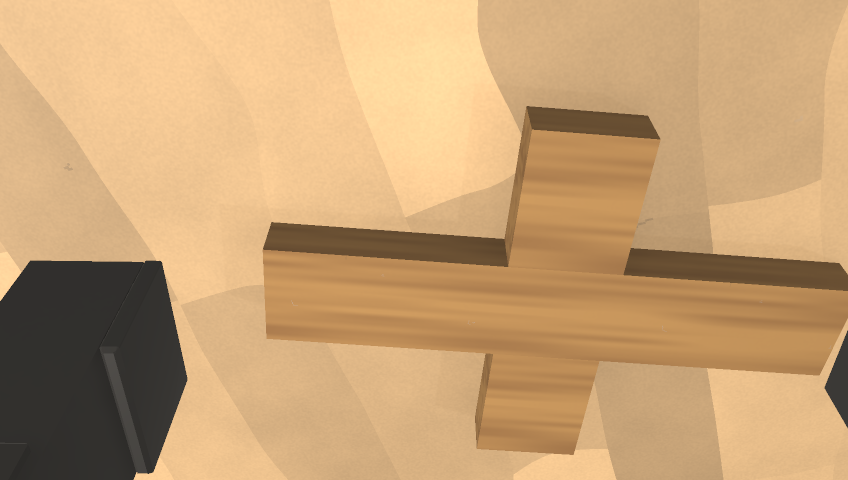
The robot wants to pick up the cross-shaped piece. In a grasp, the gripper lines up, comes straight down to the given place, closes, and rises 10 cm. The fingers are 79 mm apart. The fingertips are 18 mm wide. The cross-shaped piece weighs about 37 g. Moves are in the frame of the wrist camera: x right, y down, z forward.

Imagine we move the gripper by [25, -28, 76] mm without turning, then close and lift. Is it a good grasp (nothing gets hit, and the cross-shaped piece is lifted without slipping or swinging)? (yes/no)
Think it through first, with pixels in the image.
Open fingertips: [405, 155] and [771, 159]
Their height above the table: 4 mm
Way in: clear.
The fingers overlap it by 7 mm from their tips.
Width at the pads: 27 mm
Once gripped, the pads press on it head-on.
Weight: about 37 g
Center of mass: [552, 300], 39 mm horizontally from the middle of where it's gripped
The pads can hold that.
Answer: yes
